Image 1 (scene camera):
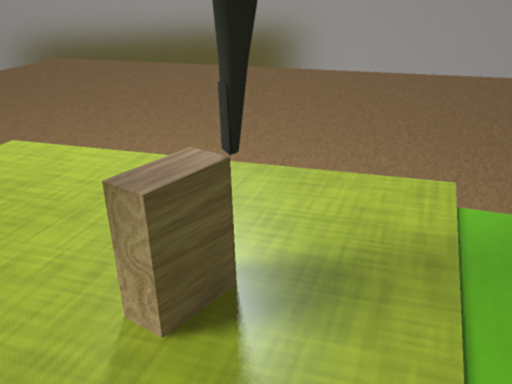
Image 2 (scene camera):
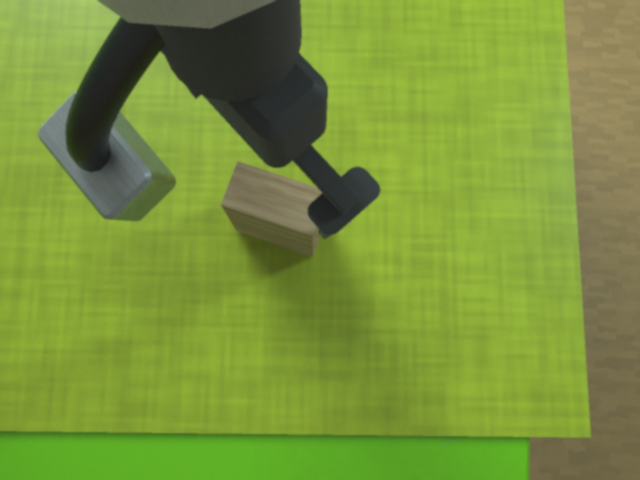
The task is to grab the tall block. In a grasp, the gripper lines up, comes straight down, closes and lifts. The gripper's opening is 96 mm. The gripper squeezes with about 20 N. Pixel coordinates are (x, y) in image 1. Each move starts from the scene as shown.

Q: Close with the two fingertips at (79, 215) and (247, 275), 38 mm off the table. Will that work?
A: Yes.

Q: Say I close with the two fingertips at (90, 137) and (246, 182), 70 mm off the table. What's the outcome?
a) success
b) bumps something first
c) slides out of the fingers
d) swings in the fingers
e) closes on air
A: e

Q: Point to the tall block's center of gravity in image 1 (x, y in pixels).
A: (176, 237)
